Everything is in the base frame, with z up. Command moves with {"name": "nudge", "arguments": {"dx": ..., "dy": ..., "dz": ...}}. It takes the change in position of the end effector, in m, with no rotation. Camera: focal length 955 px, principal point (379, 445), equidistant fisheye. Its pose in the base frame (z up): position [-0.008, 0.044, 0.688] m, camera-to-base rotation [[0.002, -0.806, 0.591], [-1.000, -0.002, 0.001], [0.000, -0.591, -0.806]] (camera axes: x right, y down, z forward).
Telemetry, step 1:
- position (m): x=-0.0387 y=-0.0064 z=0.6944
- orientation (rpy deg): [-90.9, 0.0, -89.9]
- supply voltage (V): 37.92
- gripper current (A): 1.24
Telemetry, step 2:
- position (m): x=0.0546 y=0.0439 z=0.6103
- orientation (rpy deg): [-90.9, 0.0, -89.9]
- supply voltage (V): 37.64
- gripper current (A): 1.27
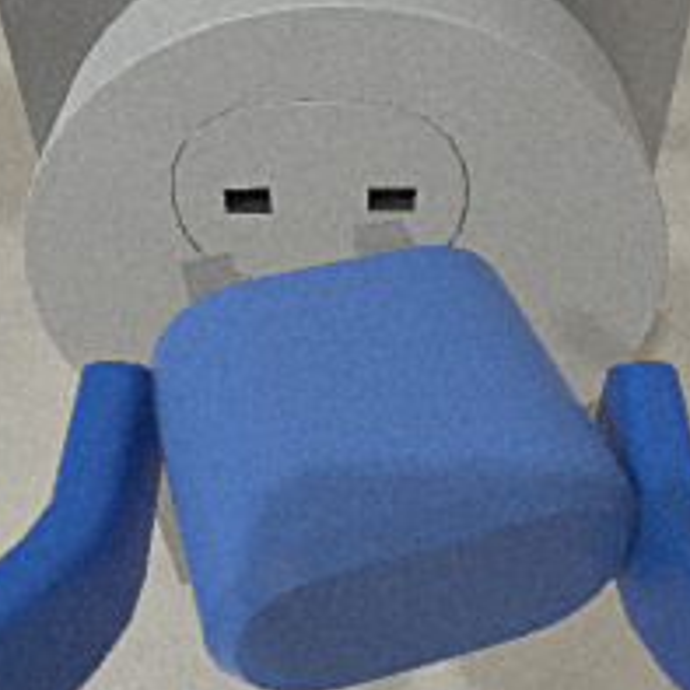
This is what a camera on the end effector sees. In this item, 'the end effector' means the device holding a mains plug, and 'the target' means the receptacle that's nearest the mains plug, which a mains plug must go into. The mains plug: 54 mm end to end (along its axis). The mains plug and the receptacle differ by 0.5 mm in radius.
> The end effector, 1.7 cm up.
{"name": "nudge", "arguments": {"dx": 0.0000, "dy": 0.0000, "dz": 0.0170}}
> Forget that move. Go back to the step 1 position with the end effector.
{"name": "nudge", "arguments": {"dx": -0.0933, "dy": -0.0503, "dz": 0.0841}}
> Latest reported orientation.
[-90.9, 0.0, -89.9]
